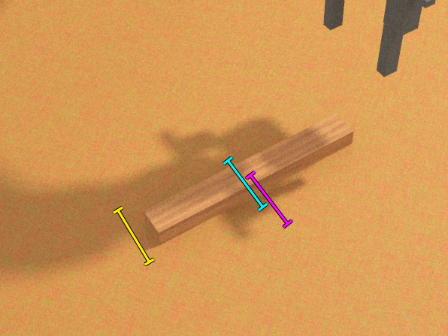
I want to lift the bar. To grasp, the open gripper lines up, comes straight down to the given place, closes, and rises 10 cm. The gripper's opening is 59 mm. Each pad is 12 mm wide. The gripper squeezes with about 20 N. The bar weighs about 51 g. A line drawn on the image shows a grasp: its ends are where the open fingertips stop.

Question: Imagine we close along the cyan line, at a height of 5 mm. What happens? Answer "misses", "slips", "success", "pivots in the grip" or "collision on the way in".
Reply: success
